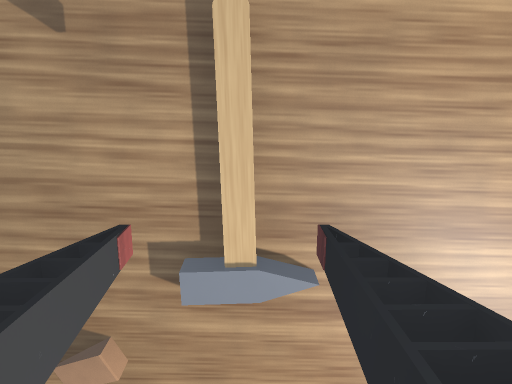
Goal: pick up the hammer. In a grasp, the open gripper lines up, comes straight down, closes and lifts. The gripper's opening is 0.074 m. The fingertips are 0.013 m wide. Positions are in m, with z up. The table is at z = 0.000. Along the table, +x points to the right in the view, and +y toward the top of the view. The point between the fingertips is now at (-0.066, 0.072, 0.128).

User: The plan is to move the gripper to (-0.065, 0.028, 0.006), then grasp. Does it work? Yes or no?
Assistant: Yes
